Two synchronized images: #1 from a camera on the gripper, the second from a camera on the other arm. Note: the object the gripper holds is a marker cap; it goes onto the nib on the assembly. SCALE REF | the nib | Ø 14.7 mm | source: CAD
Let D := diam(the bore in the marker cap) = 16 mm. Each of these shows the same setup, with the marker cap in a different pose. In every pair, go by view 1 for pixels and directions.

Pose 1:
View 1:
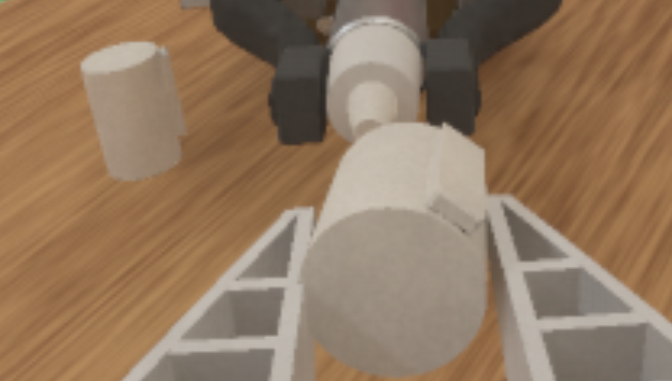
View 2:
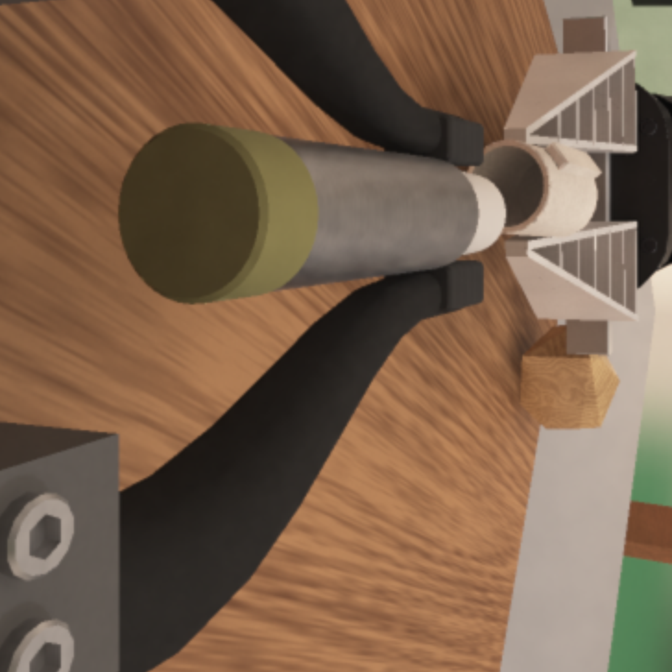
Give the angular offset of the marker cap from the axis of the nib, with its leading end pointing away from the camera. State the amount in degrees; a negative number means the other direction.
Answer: 4.7
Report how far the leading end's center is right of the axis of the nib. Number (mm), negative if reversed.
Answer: 5
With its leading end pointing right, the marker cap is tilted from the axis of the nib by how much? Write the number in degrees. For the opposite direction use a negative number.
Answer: 3.6
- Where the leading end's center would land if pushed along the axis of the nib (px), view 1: [409, 147]
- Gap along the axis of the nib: 14 mm

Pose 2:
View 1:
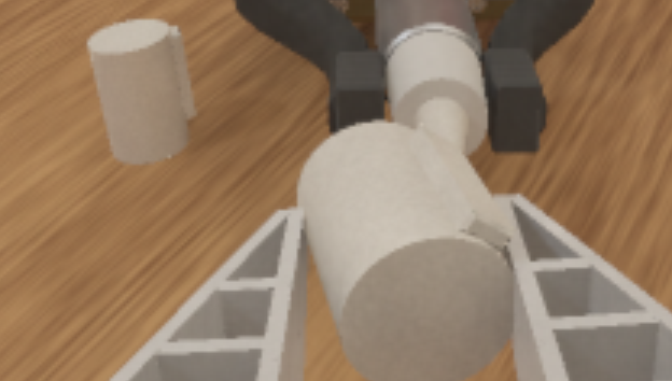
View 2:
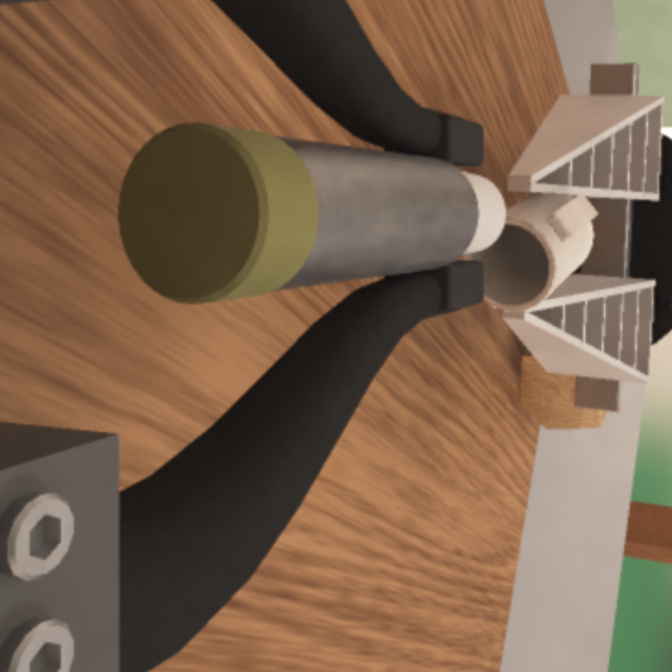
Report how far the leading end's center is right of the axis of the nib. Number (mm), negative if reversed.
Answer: -10
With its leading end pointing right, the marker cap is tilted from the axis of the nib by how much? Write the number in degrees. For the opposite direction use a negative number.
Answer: -11.7
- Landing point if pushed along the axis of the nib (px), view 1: [371, 157]
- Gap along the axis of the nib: 9 mm

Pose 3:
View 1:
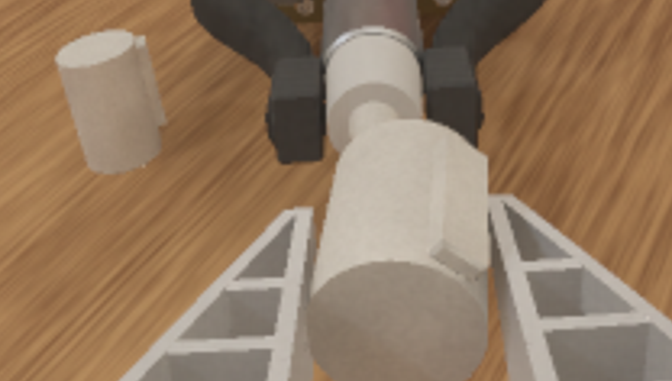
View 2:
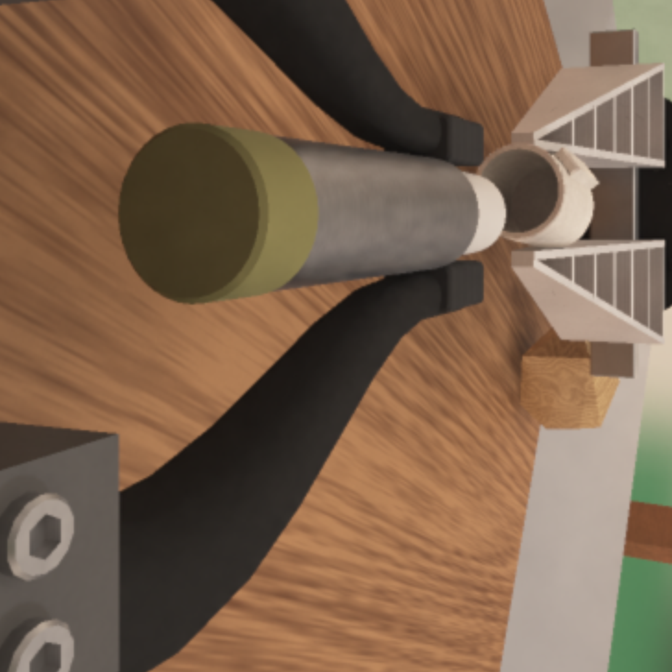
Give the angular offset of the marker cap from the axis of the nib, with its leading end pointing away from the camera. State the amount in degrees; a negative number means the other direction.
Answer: -3.1
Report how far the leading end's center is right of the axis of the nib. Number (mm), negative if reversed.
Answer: 4
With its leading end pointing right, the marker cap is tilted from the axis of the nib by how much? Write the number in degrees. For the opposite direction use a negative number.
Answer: 5.7
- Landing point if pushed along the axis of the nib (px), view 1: [407, 148]
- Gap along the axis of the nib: 10 mm

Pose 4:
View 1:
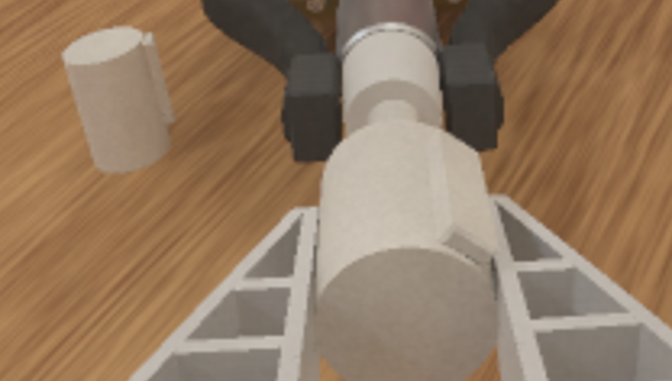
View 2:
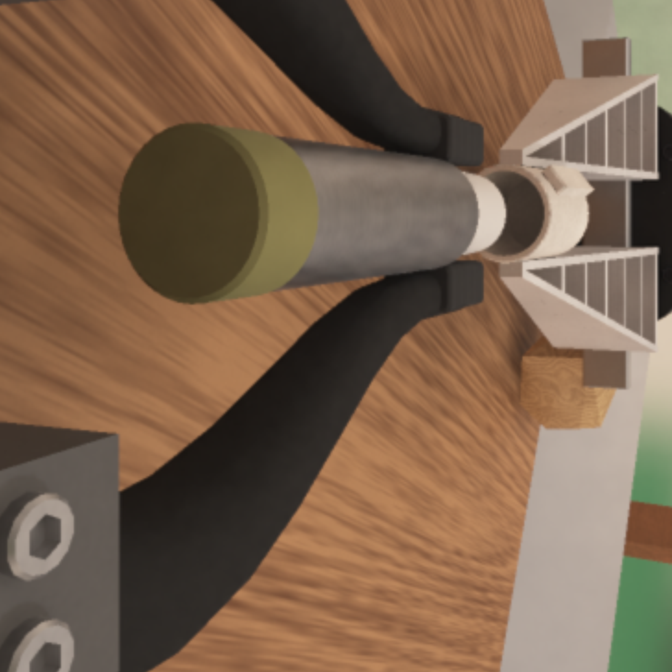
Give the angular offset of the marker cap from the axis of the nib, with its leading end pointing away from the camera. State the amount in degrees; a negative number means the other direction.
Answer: 0.0
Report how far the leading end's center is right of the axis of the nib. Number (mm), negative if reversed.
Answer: 0
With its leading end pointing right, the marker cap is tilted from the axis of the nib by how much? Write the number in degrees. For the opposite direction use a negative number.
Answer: 0.0
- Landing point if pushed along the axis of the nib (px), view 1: [396, 161]
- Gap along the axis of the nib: 7 mm
